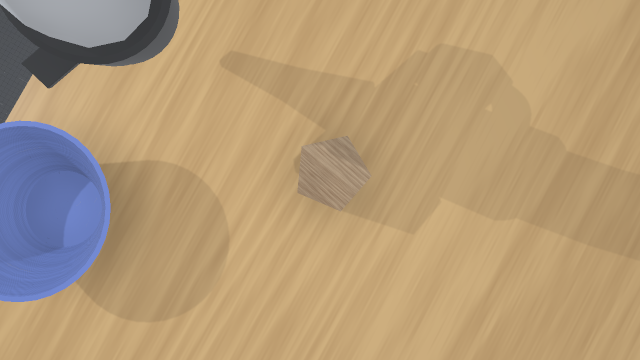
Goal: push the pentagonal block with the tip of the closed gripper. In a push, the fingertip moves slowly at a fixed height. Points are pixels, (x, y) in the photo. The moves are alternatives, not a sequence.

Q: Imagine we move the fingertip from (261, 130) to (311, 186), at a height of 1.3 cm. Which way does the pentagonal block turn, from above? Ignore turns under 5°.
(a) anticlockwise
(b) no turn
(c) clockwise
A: a

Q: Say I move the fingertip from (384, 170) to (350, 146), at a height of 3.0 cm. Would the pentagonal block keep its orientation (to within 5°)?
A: No.
